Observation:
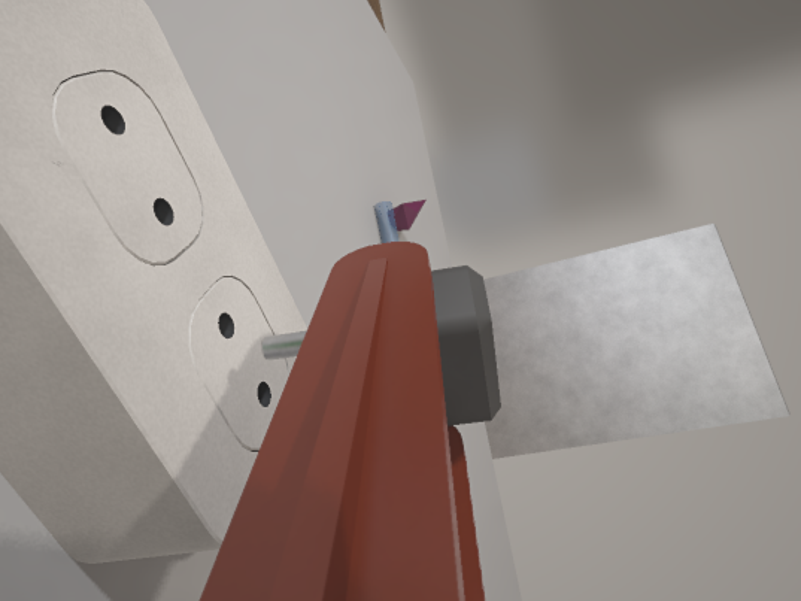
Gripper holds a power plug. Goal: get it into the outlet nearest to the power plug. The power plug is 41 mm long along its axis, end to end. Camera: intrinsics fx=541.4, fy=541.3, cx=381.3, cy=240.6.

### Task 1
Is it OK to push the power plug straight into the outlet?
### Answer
No. Swing the power plug's tail end 4° up in the image and 10° towards the camera, pivoting on its tip. Twist it 23° clockwise, as seen from its tail end. Move the power plug 4.4 mm up in the image and 9.7 mm away from the camera. Then push it straight in.
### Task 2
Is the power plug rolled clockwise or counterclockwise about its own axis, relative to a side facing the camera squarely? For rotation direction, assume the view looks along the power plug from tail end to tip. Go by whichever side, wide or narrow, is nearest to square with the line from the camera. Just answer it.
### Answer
clockwise
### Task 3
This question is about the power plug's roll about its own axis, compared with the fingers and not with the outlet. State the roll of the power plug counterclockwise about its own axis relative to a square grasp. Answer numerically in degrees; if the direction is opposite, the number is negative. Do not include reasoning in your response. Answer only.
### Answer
24
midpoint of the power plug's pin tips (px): (282, 375)
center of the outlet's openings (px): (245, 360)
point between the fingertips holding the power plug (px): (404, 345)
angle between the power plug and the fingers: 90°
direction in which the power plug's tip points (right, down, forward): [-0.98, 0.16, 0.13]
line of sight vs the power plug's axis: 70°
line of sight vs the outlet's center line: 57°
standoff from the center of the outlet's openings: 13.7 mm
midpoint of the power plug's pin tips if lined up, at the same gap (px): (300, 348)
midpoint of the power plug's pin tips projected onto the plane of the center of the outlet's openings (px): (222, 387)
